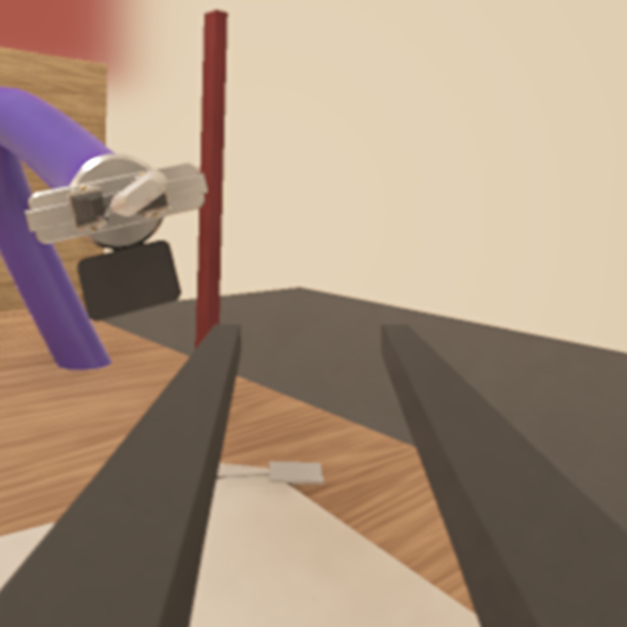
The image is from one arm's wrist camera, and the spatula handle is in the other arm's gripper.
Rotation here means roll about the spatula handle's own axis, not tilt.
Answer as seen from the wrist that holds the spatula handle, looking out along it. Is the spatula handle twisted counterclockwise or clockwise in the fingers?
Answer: Clockwise
